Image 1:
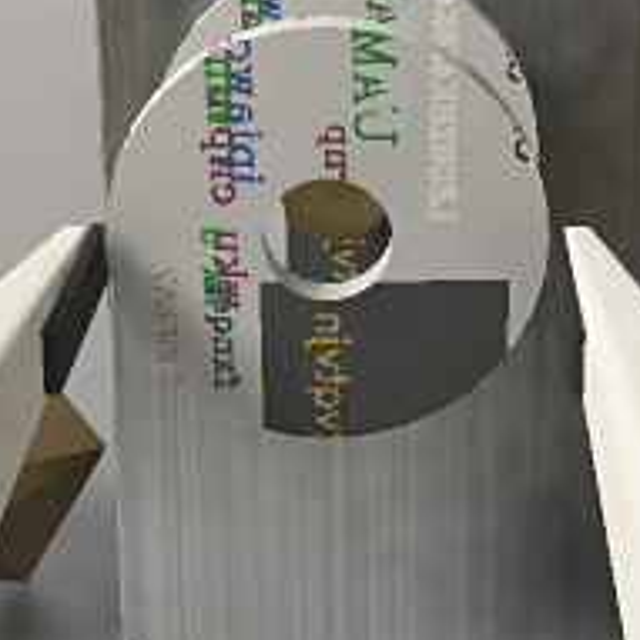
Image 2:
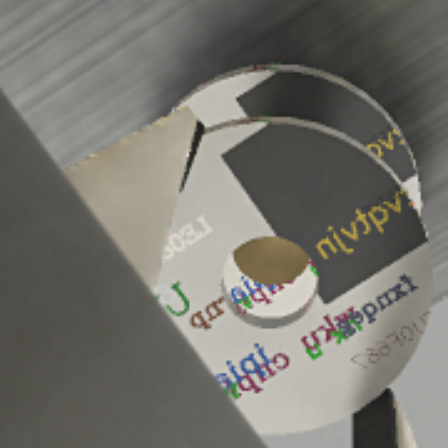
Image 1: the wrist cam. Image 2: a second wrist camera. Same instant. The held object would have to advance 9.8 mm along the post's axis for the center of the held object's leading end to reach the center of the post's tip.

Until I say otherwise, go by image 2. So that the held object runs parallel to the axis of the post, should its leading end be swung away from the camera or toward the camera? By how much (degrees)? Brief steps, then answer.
If it were straight, the held object would be seen about 23° from end-on
It's seen about 18° from end-on
Its rear end leans 23 - 18 = 5° toward the camera, so its leading end points away from the camera
Final answer: Toward, 5°

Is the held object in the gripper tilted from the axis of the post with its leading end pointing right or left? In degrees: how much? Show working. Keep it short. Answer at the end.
Leading end at x=270, y=273
10 mm back along its center line: x=267, y=297
If it were straight, that would be at x=265, y=303
The difference has a component of 1.2 px right
At about 7.96 px/mm, that's 1.2 / 7.96 = 0.2 mm
Its rear end leans asin(0.2 / 10) = 1° that way, so its leading end points left
Final answer: Left, 1°

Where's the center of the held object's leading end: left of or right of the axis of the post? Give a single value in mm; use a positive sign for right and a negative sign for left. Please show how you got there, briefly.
Leading end at x=270, y=273, post at x=271, y=248
Gap along the axis ≈ 9.8 mm
Pushed straight on, it lands at x=274, y=246
Its miss has a component of 2.6 px right
Scale that way ≈ 7.23 px/mm
Offset = 2.6 / 7.23 = 0.4 mm
Final answer: 0.4
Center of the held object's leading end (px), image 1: x=328, y=224
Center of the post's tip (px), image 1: x=334, y=191
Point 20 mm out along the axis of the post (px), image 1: x=320, y=252
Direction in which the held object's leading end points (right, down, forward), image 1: [-0.02, -0.33, 0.94]
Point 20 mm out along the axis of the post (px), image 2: x=262, y=305
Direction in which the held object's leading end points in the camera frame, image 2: [-0.02, -0.26, 0.96]
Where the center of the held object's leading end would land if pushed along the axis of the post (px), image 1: x=335, y=195
